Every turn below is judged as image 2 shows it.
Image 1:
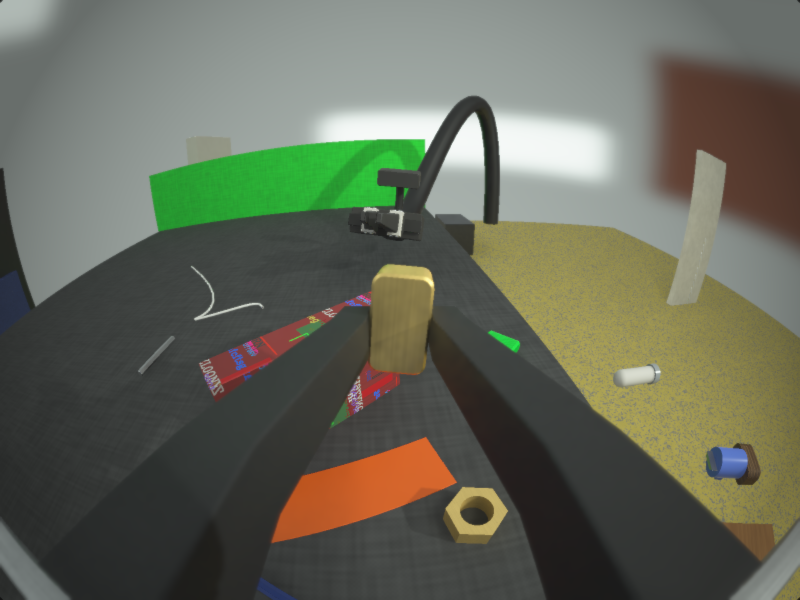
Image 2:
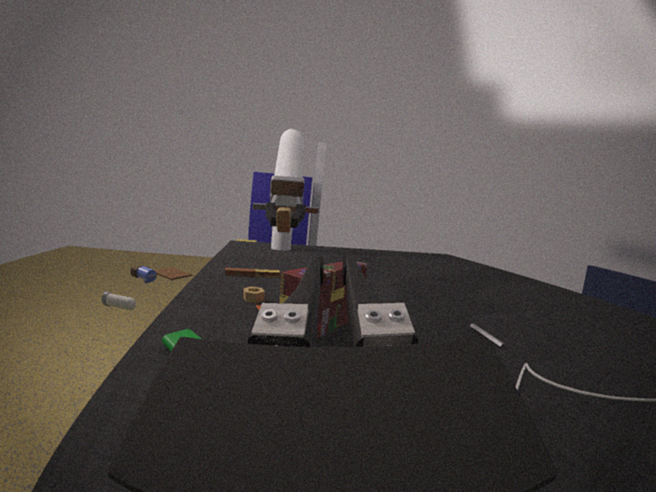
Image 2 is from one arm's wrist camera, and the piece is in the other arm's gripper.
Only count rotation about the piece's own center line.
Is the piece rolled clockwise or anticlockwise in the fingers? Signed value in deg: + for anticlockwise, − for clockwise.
5
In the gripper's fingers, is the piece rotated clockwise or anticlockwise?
Anticlockwise
